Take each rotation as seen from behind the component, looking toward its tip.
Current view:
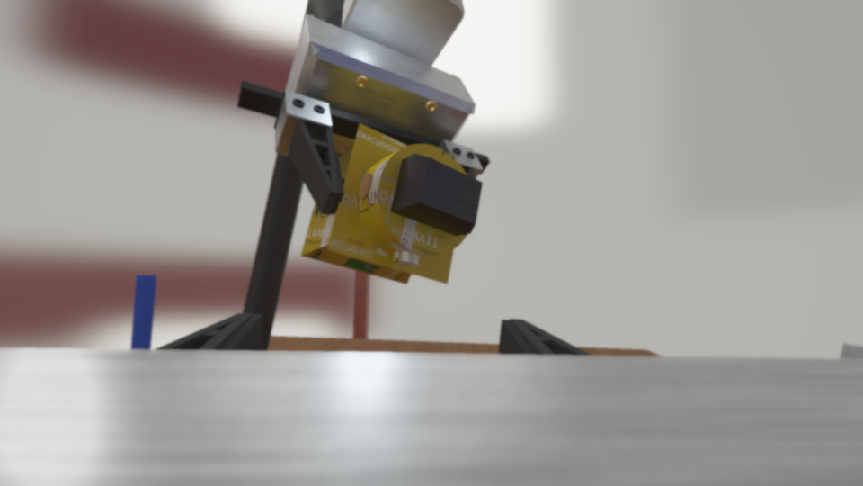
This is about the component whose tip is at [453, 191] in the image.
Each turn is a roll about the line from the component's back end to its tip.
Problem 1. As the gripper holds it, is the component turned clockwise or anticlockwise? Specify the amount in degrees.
Anticlockwise, 8°
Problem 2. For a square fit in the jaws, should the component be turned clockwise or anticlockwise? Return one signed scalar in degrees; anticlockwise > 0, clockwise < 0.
-8
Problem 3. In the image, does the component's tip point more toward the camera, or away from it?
Toward
